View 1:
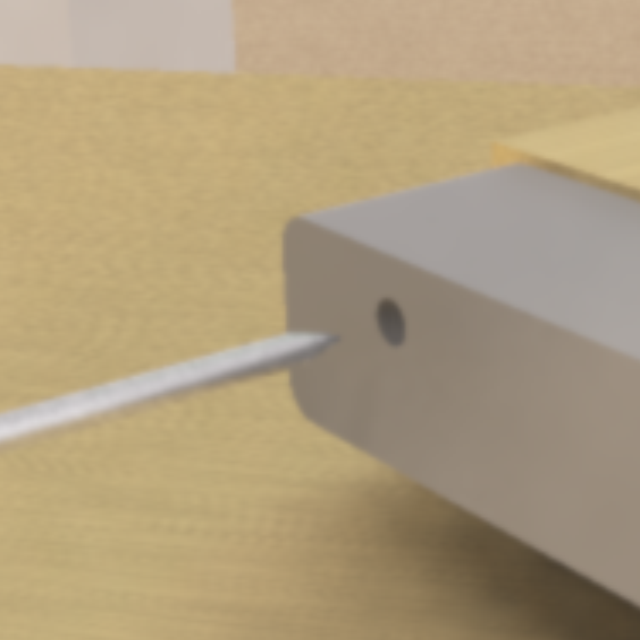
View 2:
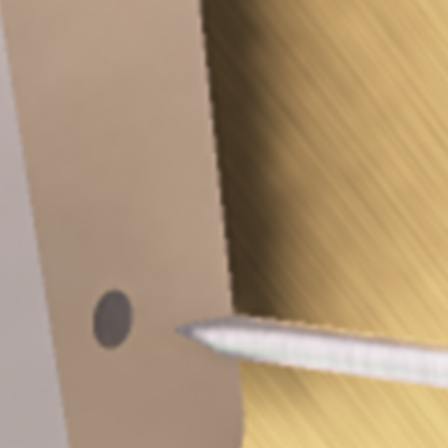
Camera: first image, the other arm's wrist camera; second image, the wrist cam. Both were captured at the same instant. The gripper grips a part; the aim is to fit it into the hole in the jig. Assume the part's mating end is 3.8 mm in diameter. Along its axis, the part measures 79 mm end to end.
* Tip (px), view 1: (339, 337)
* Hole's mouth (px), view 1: (391, 322)
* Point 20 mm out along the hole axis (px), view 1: (232, 367)
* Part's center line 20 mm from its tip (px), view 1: (174, 384)
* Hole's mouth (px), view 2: (113, 319)
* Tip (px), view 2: (177, 328)
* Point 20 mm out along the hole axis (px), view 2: (309, 346)
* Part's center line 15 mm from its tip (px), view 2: (327, 349)
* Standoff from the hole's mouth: 7 mm
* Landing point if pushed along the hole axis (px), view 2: (113, 319)
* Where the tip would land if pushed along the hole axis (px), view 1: (391, 322)

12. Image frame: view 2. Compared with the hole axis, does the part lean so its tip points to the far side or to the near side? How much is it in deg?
0°
